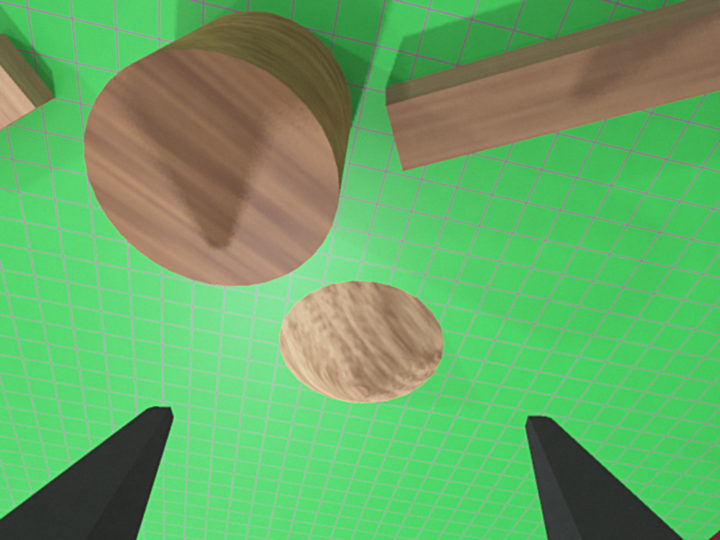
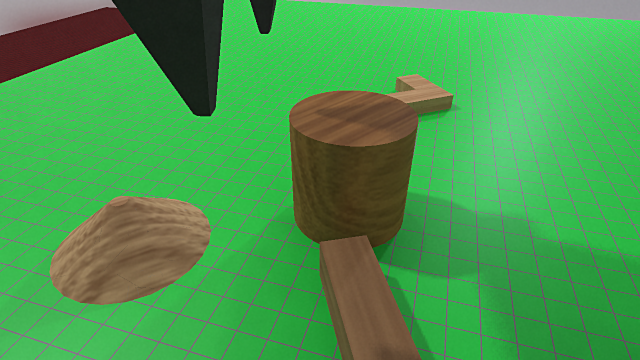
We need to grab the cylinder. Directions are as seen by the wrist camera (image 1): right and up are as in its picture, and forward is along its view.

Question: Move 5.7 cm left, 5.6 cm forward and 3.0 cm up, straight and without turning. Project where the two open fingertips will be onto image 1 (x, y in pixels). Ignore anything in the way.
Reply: (69, 281) and (306, 285)

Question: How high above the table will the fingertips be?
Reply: 3.7 cm

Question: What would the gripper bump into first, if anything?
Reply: Nothing

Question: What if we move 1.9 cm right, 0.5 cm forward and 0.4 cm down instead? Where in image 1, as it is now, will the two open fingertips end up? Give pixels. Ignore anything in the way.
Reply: (256, 424) and (599, 432)

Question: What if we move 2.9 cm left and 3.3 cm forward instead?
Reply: (117, 381) and (392, 387)

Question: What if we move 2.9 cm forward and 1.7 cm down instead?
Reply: (209, 439) and (492, 447)

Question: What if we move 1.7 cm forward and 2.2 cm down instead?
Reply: (195, 475) and (505, 484)

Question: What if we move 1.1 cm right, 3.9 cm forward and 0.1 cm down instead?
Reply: (252, 378) and (518, 384)

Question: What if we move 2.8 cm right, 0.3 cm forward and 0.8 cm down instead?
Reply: (292, 441) and (639, 450)

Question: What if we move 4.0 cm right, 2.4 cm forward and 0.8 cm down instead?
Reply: (342, 415) and (638, 422)

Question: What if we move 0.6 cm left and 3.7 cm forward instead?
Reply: (195, 378) and (465, 384)
